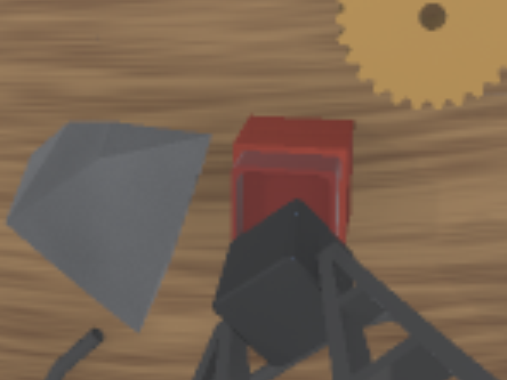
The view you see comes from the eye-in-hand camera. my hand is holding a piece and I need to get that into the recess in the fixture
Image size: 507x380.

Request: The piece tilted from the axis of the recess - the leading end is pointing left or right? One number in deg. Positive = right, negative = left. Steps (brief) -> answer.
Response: Leading end at [292, 251]
20 mm back along its center line: [285, 300]
If it were straight, that would be at [278, 294]
The difference has a component of 8.1 px right
At about 5.02 px/mm, that's 8.1 / 5.02 = 1.6 mm
Its rear end leans asin(1.6 / 20) = 5° that way, so its leading end points left
So: -5
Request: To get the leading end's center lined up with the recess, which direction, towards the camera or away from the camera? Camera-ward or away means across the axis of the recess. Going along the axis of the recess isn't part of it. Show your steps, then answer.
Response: Leading end at [292, 251], recess at [283, 215]
Gap along the axis ≈ 23.2 mm
Pushed straight in, it lands at [304, 209]
Its miss has a component of 12.2 px towards the camera
Scale that way ≈ 3.57 px/mm
Offset = 12.2 / 3.57 = 3.4 mm
So: Away
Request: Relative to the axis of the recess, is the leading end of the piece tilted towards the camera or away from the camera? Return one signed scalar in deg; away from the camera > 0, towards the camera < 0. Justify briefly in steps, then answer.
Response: If it were straight, the piece would be seen about 28° from end-on
It's seen about 31° from end-on
Its rear end leans 31 - 28 = 3° away from the camera, so its leading end points towards the camera
So: -3
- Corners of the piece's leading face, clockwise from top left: [230, 243], [298, 197], [354, 257], [286, 300]
